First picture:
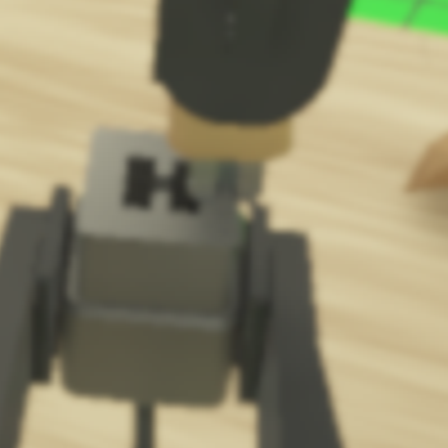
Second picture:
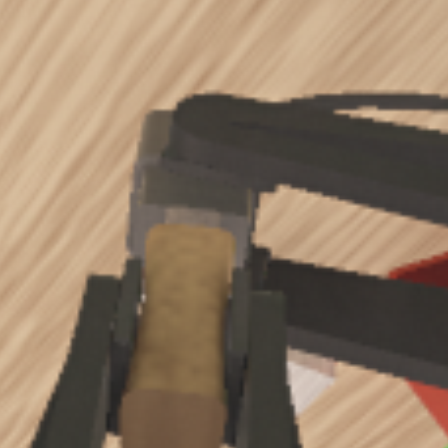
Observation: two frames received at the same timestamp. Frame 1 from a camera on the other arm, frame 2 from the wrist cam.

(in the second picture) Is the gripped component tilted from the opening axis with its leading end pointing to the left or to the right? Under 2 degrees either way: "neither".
neither
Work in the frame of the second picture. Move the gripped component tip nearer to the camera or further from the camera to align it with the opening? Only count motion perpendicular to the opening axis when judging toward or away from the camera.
further
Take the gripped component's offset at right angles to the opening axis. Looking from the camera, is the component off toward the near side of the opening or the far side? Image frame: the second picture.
Near side
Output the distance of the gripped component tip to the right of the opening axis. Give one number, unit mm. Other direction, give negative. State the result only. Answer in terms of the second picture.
0
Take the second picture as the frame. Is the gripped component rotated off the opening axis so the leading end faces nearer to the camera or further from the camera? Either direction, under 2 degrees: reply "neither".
nearer
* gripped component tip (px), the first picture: [225, 185]
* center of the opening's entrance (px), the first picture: [162, 183]
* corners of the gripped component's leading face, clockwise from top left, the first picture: [200, 167], [249, 169], [250, 203], [199, 201]
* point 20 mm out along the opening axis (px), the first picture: [178, 16]
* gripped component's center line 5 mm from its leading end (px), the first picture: [228, 146]
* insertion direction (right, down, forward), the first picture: [-0.09, 0.75, 0.65]
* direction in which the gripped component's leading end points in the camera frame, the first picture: [-0.05, 0.76, 0.65]
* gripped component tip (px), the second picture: [193, 222]
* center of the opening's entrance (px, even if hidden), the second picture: [188, 256]
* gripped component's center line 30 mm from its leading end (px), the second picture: [176, 381]
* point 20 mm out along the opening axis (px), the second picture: [178, 352]
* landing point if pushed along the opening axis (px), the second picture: [193, 220]
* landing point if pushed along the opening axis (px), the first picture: [224, 189]
